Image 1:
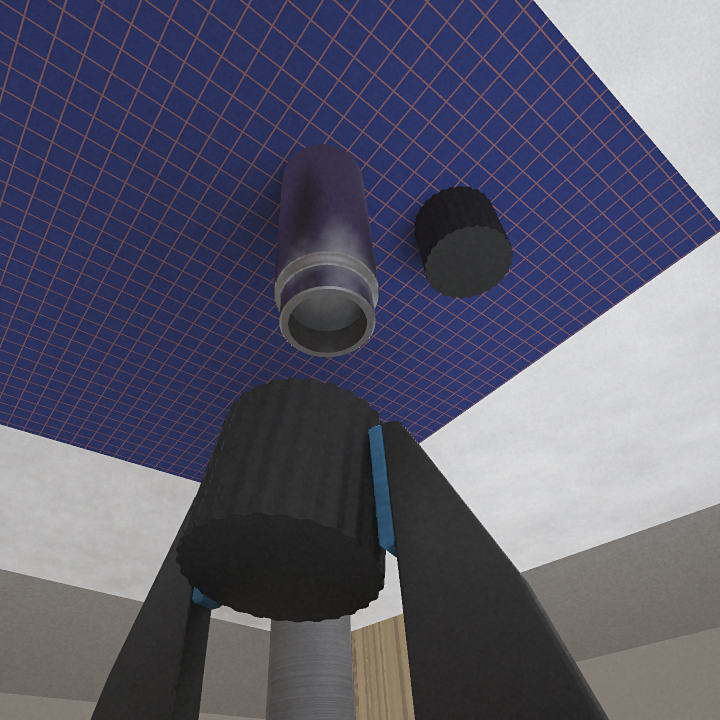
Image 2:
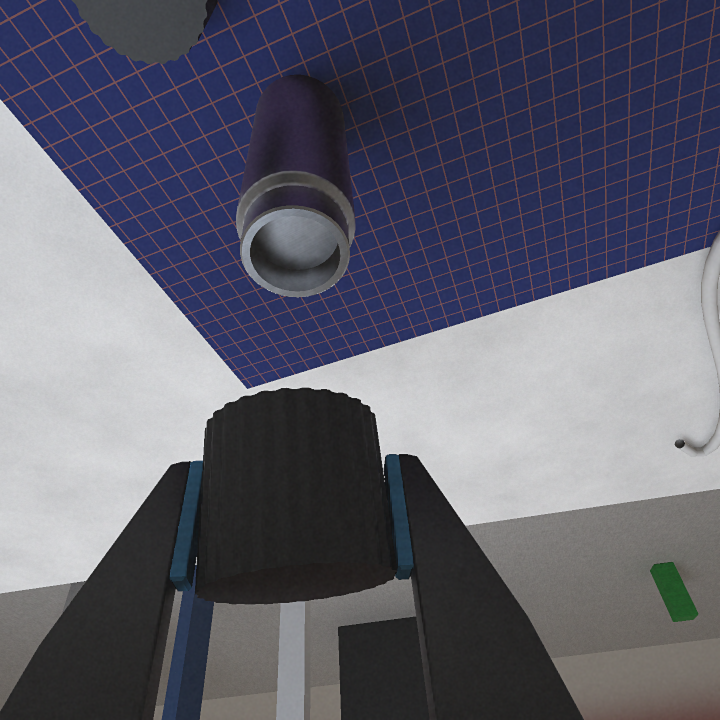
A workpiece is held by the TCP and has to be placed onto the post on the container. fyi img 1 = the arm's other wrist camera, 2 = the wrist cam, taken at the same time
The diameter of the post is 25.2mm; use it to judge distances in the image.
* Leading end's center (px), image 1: (306, 439)
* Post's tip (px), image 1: (327, 325)
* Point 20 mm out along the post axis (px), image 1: (329, 382)
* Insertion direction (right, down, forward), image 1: [-0.07, -0.72, 0.69]
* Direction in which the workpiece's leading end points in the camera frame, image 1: [0.07, -0.63, 0.78]
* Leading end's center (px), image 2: (292, 430)
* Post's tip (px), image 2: (295, 256)
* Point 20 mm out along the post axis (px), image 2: (293, 313)
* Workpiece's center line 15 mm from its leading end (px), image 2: (296, 509)
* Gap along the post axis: 41.8 mm
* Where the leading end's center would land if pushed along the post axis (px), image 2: (296, 290)
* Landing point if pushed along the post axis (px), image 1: (307, 300)
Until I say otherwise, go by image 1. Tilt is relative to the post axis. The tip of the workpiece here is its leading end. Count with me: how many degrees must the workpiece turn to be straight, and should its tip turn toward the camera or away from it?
7 degrees, toward the camera.
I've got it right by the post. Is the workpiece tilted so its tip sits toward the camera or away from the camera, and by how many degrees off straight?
Tip away from the camera, 7°
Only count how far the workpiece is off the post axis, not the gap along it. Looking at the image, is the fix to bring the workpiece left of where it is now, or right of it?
The fix is to bring it right.
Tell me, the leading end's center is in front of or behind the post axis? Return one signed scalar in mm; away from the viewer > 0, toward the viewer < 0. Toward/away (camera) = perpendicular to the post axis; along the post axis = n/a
-8.5
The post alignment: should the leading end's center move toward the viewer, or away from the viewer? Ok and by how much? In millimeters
8.5 mm away
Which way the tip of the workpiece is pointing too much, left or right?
It points too much to the right.
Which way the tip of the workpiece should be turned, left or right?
It should be turned to the left.
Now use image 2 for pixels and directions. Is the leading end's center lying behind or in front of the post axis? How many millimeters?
9.9 mm behind
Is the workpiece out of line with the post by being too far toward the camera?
No
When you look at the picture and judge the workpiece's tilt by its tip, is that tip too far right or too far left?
The tip is too far left.
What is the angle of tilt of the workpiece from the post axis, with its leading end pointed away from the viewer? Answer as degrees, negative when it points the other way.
-10
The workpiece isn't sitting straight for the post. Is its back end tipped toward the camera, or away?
Away
